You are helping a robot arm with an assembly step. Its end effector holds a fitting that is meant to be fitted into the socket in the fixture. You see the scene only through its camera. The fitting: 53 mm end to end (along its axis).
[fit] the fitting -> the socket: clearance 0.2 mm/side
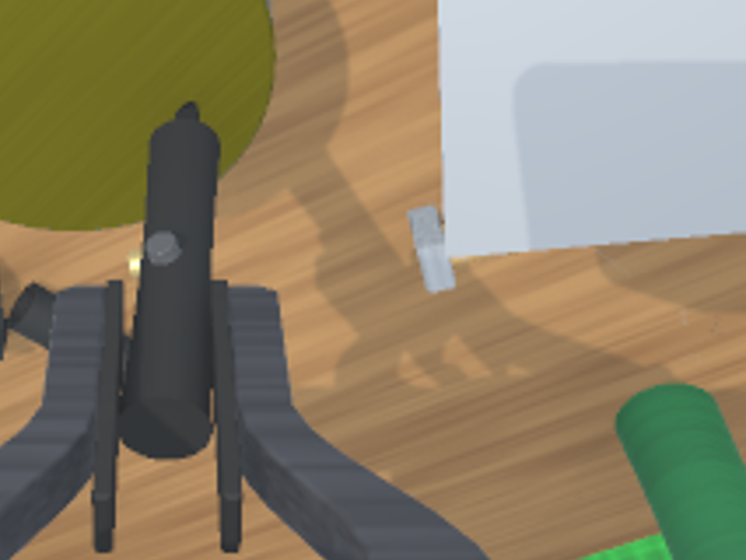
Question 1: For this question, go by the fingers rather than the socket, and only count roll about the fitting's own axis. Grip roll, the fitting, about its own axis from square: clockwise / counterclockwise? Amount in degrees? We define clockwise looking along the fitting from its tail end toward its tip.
Can't tell exactly from this view: probably between 6° counterclockwise and 45° counterclockwise. A closer look or another angle would help.
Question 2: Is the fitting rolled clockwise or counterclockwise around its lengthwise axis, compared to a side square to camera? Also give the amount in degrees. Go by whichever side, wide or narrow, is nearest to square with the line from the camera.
Can't tell exactly from this view: probably between 9° counterclockwise and 48° counterclockwise. A closer look or another angle would help.
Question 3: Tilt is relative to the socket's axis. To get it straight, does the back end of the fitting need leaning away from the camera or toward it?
Toward the camera
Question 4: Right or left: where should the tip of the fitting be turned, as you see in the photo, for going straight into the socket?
left
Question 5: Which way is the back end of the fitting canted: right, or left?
It's canted left.
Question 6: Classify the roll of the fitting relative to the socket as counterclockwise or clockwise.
Clockwise
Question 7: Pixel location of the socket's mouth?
(186, 111)
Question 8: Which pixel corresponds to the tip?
(187, 113)
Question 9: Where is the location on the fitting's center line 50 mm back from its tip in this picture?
(166, 403)
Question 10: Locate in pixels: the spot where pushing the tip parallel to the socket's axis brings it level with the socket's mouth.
(187, 112)
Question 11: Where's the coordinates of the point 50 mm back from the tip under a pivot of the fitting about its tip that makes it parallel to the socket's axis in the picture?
(180, 388)
